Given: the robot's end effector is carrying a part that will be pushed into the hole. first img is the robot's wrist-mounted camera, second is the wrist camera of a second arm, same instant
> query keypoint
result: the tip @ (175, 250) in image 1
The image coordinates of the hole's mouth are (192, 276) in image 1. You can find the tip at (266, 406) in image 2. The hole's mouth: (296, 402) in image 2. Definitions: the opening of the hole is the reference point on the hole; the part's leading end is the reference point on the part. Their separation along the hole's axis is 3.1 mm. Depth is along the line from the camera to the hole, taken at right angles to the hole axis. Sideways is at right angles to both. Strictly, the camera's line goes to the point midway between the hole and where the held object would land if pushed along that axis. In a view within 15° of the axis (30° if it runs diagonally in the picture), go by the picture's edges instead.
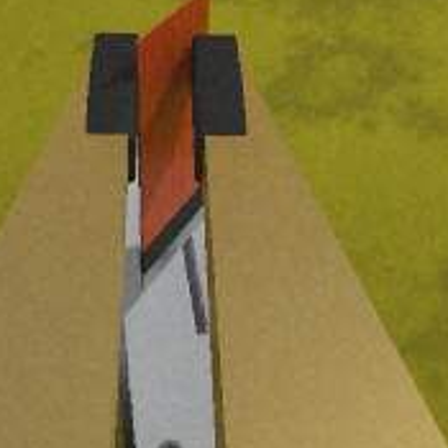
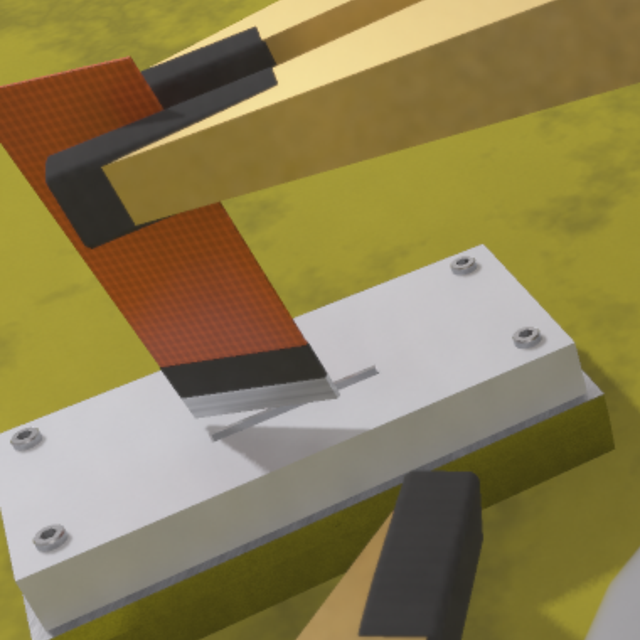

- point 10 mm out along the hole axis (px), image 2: (273, 348)
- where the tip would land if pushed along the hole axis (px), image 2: (273, 423)
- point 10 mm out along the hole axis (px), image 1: (193, 244)
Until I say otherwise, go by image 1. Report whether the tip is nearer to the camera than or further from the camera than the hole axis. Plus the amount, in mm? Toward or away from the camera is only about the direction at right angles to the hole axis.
3.7 mm further
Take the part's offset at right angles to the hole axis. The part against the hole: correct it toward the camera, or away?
toward the camera
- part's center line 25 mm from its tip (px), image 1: (174, 151)
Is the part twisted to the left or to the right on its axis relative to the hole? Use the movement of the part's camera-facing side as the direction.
left
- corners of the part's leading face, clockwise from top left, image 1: (202, 214), (206, 216), (145, 291), (140, 289)
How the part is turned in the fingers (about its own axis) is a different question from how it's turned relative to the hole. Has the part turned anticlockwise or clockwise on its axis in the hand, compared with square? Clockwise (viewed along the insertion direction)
clockwise
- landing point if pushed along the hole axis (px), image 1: (175, 260)
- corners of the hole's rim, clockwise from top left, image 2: (210, 433), (374, 366), (378, 372), (213, 440)
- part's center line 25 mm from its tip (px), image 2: (177, 271)
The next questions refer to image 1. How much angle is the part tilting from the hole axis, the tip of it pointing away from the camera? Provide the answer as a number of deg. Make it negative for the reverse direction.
-9
